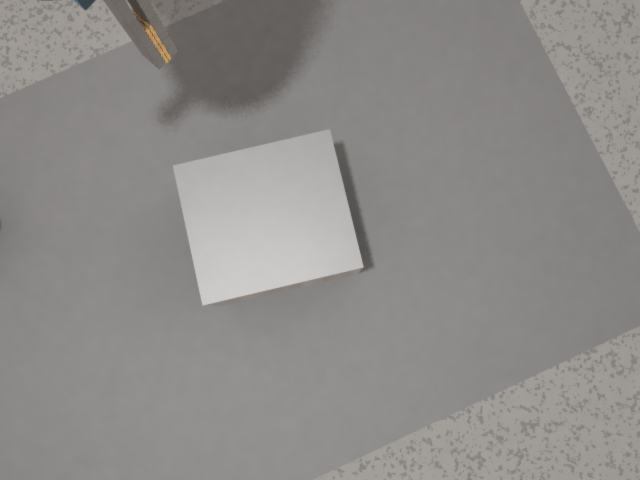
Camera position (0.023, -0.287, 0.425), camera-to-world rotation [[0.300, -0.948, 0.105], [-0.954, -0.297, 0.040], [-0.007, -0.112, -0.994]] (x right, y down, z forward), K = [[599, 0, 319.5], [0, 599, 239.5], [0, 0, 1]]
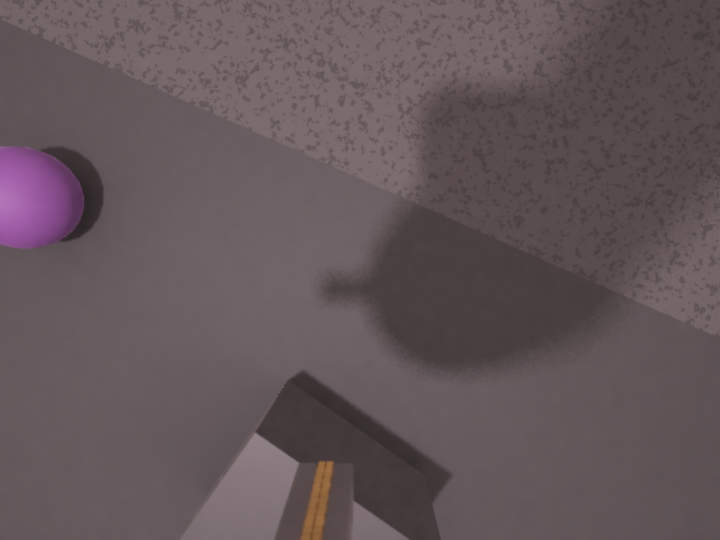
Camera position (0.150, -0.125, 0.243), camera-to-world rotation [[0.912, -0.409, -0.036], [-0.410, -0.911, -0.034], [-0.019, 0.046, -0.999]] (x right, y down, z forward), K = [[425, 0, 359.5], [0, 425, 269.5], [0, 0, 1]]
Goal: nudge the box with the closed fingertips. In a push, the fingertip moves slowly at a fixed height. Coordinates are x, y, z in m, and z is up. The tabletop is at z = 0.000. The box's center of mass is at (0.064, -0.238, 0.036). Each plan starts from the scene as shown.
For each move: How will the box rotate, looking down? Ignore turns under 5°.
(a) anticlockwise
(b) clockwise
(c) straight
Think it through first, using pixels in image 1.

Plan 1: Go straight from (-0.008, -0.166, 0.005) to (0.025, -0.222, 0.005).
Center of mass: (272, 224)
Path: (146, 297) to (237, 275)
Looking along the push, its line passes 0.025 m right of the center of mass.
Pushing on the right turns it counterclockwise.
Answer: a

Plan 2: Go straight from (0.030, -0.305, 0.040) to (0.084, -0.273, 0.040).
Center of mass: (272, 224)
Path: (354, 304) to (332, 210)
Looking along the push, its line passes 0.040 m right of the center of mass.
Pushing on the right turns it counterclockwise.
Answer: a

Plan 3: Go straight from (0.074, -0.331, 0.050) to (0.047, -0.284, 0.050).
Center of mass: (272, 224)
Path: (415, 249) to (331, 269)
Looking along the push, its line passes 0.039 m left of the center of mass.
Pushing on the left turns it clockwise.
Answer: b

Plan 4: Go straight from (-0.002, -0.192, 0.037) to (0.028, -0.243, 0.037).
Center of mass: (272, 224)
Path: (172, 299) to (261, 278)
Looking along the push, its line passes 0.033 m right of the center of mass.
Pushing on the right turns it counterclockwise.
Answer: a

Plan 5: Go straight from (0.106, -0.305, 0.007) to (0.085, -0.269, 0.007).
Center of mass: (272, 224)
Path: (383, 202) to (326, 215)
Looking along the push, its line passes 0.002 m right of the center of mass.
That leaves almost no lever to turn it.
Answer: c
